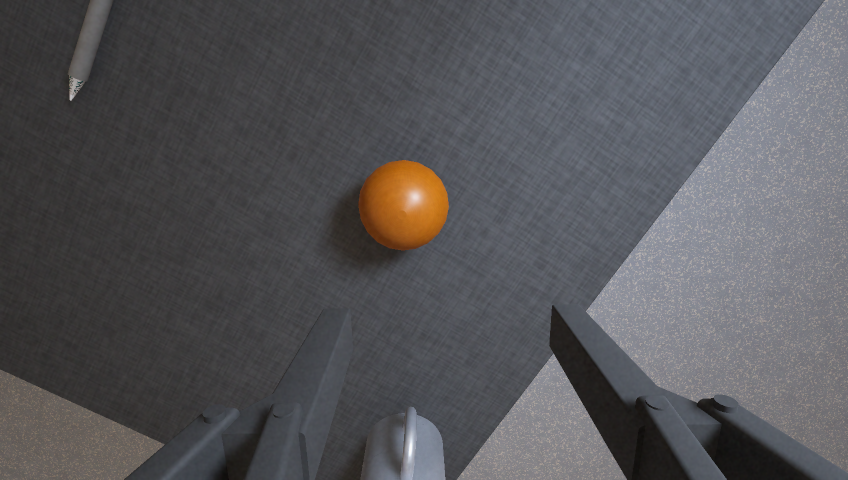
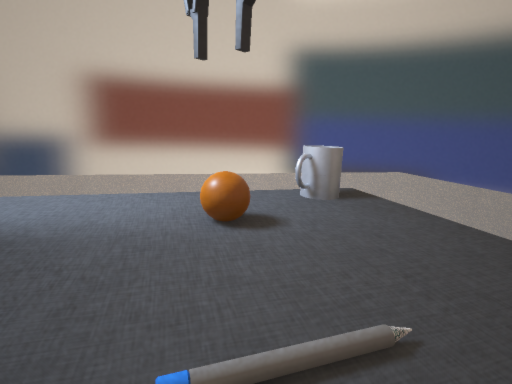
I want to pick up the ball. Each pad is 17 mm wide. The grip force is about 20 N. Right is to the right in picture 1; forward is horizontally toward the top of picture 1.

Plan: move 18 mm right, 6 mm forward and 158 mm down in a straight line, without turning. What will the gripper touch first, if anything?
The ball
